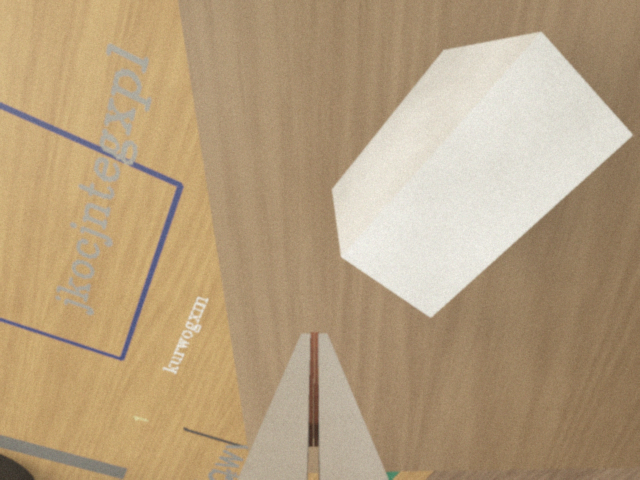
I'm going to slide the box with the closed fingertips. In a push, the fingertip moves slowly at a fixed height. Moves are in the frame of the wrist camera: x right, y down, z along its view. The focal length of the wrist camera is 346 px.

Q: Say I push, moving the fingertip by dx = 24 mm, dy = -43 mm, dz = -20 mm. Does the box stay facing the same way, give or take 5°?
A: No.

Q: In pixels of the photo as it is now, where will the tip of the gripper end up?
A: (382, 234)

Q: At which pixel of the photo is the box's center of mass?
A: (437, 170)

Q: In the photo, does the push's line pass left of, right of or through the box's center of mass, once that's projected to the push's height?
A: Left of it
